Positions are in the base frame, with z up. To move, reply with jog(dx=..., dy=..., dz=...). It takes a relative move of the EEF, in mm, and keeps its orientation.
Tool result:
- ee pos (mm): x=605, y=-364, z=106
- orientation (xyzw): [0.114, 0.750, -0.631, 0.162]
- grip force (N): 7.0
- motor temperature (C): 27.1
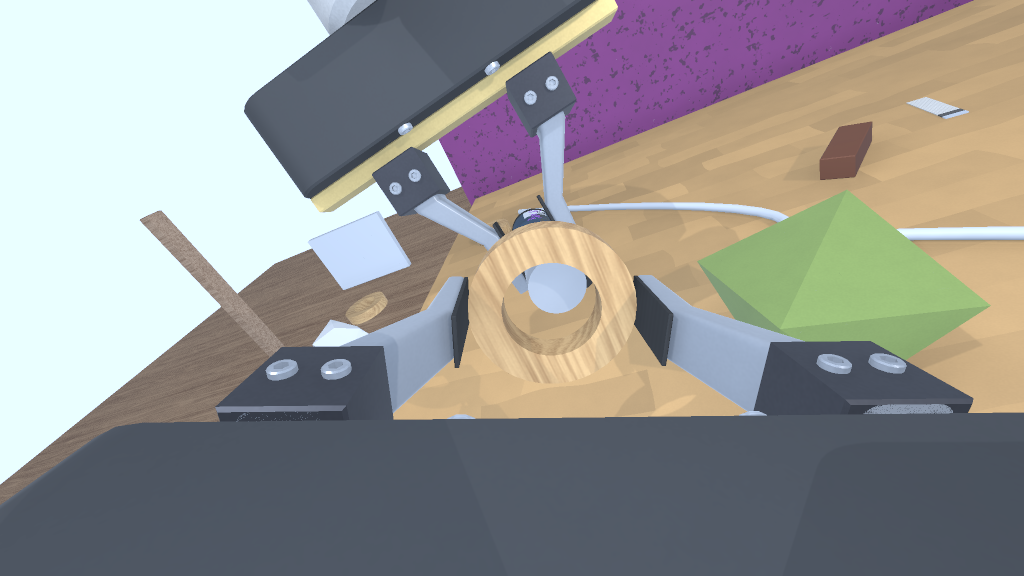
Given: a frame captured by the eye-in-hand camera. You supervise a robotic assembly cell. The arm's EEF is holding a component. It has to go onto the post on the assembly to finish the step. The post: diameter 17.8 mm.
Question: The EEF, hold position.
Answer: jog(dx=0, dy=0, dz=0)
